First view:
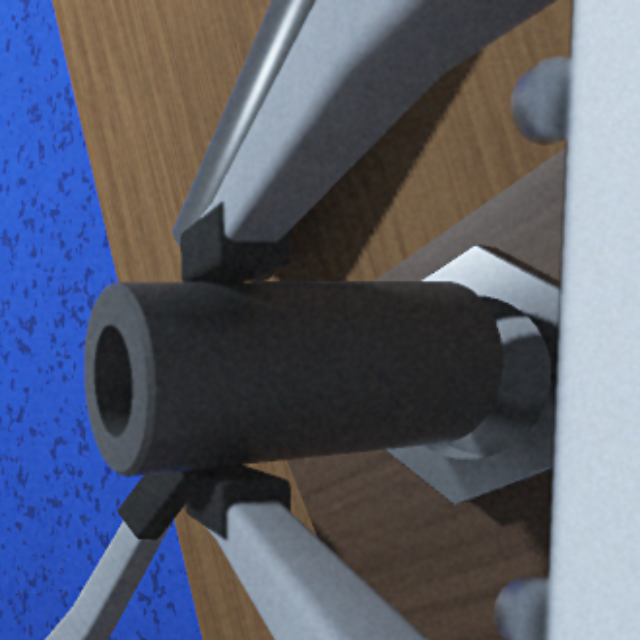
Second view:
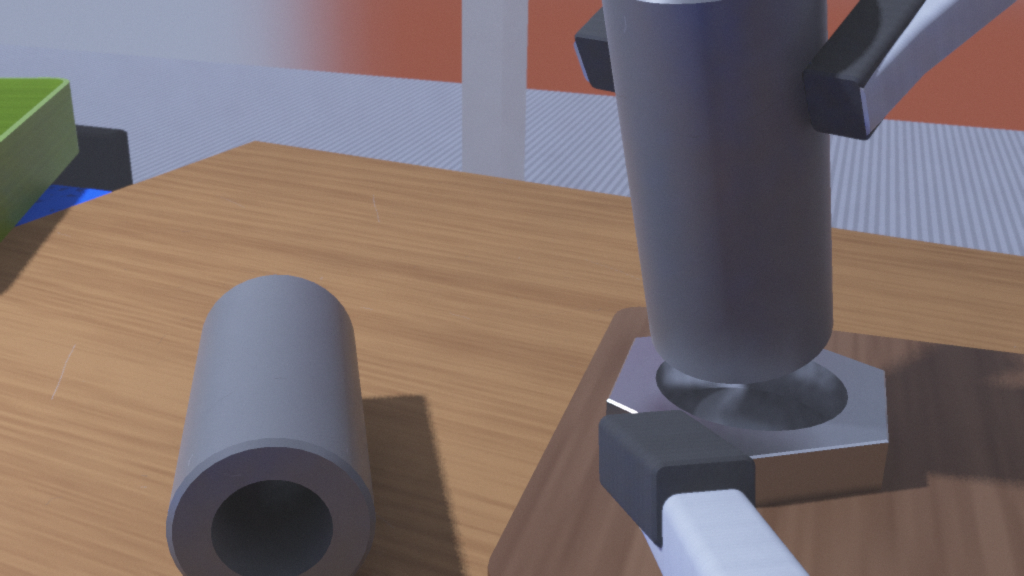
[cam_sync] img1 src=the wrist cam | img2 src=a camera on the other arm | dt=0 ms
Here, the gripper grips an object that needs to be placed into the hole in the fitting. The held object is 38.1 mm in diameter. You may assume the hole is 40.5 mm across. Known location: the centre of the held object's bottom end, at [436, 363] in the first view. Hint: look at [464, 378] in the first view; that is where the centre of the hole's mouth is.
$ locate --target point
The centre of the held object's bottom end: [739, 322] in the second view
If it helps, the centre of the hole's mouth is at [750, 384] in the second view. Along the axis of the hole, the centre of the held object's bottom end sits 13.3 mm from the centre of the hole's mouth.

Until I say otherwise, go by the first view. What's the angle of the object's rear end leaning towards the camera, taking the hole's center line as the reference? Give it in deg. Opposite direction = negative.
-19
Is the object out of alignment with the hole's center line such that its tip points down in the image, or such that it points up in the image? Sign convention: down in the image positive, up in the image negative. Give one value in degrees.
-1
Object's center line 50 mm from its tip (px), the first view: [253, 373]
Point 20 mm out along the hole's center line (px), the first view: [422, 380]
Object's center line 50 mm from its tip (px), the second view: [722, 115]
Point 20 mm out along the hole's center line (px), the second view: [759, 298]
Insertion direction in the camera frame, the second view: [-0.02, 0.93, 0.37]
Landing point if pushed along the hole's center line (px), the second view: [734, 378]
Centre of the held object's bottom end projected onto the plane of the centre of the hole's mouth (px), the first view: [463, 362]
